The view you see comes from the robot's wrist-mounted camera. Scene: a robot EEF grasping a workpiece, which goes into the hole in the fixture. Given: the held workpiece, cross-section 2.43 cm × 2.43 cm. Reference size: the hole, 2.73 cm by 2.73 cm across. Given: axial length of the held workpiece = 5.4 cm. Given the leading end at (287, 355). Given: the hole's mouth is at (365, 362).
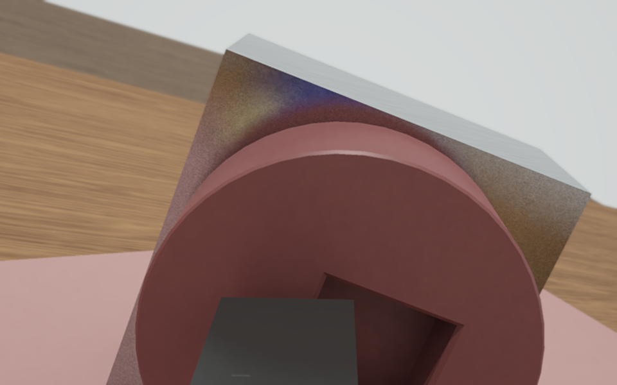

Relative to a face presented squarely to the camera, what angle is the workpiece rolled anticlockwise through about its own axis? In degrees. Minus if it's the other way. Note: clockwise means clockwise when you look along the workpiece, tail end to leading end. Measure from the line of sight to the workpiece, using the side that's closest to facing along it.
7

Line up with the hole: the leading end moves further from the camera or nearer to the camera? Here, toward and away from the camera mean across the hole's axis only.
Further

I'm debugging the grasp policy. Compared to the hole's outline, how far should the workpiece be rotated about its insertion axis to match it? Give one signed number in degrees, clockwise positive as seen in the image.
21°

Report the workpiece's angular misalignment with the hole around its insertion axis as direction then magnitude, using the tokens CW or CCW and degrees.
CCW 21

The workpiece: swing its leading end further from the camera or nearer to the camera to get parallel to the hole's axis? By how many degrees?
0°
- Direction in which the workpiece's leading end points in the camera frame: [0.03, -0.27, 0.96]
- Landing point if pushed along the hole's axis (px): (289, 341)
